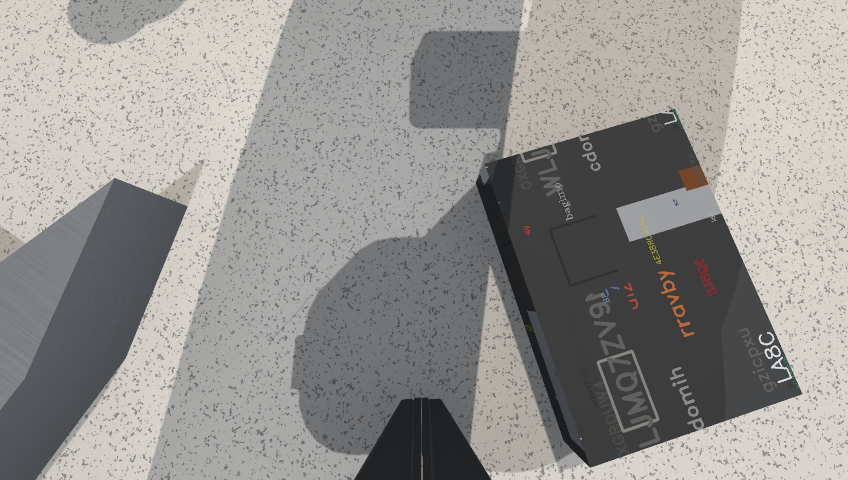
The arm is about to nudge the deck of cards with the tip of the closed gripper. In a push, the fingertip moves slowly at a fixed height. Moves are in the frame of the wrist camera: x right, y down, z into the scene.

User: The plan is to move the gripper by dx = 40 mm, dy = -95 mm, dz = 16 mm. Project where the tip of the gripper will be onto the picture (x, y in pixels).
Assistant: (537, 120)

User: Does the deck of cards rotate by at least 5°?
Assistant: Yes.
